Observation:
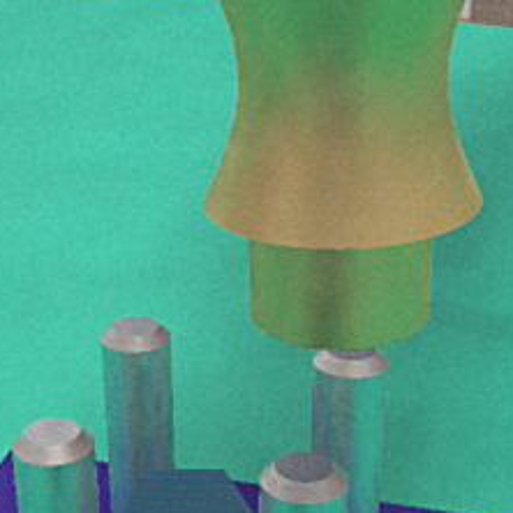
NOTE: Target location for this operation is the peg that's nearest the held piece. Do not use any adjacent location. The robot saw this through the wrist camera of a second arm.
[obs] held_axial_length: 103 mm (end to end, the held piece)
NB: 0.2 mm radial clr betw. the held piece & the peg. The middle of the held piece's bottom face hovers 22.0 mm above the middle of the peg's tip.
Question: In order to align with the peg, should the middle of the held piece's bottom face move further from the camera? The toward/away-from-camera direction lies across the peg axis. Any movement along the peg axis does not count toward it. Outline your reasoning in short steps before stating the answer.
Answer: Lower end at (339, 312), peg at (304, 466)
Gap along the axis ≈ 22.0 mm
Pushed straight on, it lands at (332, 462)
Its miss has a component of 5.8 px further from the camera
Scale that way ≈ 3.95 px/mm
Offset = 5.8 / 3.95 = 1.5 mm
So: no
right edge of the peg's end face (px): (334, 467)
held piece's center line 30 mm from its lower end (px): (341, 70)
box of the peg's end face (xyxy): [274, 451, 334, 482]
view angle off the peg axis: 58 deg
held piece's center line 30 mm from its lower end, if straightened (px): (349, 70)
